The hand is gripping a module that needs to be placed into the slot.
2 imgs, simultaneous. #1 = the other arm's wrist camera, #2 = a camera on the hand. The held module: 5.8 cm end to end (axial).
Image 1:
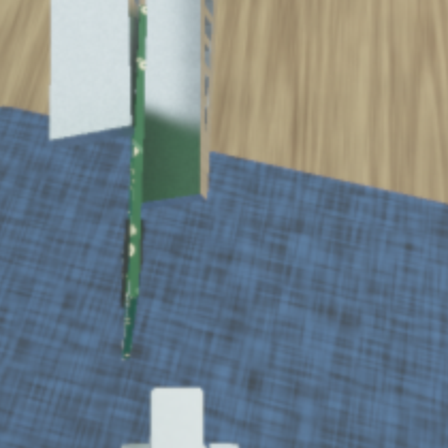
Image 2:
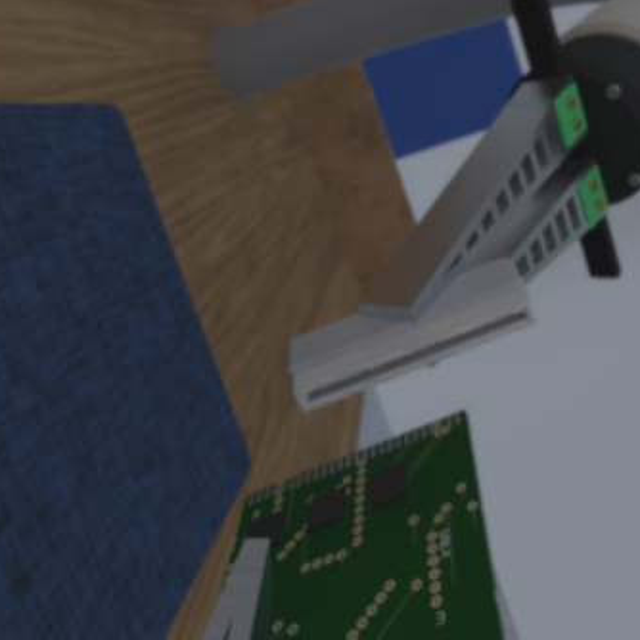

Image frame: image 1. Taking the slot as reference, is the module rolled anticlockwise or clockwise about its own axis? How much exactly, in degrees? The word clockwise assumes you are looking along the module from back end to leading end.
anticlockwise, 6°
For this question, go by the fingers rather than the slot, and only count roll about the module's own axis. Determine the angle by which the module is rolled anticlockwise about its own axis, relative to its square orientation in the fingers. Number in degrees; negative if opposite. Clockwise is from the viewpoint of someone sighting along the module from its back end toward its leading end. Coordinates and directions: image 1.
27
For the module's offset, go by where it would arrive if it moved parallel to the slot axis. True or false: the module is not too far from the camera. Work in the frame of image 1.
False
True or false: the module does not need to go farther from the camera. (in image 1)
True
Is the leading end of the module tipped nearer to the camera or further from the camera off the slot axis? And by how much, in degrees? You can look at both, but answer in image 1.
nearer, 7°
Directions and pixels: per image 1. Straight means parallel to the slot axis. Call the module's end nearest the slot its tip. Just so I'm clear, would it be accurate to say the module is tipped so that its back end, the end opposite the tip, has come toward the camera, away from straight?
No
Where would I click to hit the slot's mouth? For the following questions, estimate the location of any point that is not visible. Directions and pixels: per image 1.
x=180, y=393
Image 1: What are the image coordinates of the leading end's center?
x=129, y=332
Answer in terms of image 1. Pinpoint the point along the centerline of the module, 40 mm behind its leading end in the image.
x=136, y=143
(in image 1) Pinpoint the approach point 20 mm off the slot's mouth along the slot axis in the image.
x=181, y=266
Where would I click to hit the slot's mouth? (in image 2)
x=416, y=358
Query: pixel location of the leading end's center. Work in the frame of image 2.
x=354, y=454
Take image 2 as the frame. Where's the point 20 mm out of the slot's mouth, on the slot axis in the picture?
x=430, y=411
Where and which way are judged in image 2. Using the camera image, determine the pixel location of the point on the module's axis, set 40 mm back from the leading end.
x=343, y=629
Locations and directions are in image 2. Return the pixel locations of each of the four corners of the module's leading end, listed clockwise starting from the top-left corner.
x=248, y=493, x=462, y=409, x=464, y=415, x=252, y=498
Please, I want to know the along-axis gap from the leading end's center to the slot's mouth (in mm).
11.1 mm
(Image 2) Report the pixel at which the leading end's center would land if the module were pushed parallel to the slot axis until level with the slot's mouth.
x=352, y=423
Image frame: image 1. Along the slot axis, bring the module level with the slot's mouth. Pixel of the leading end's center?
x=126, y=396
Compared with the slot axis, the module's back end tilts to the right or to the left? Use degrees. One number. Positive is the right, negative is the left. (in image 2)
-6
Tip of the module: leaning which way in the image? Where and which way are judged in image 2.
Right
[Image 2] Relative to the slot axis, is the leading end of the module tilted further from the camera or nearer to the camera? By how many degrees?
nearer, 2°
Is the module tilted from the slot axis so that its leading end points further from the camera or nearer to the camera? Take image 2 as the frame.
nearer
